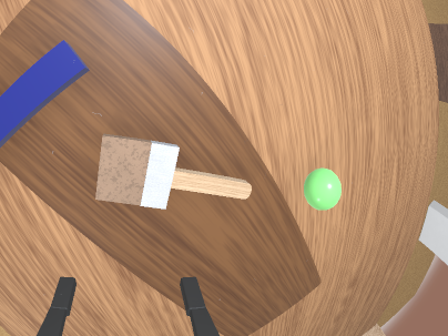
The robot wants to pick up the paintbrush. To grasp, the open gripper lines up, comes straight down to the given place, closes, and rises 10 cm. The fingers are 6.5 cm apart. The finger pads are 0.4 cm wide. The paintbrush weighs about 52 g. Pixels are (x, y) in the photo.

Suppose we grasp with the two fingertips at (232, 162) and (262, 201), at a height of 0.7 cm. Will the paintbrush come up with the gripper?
No
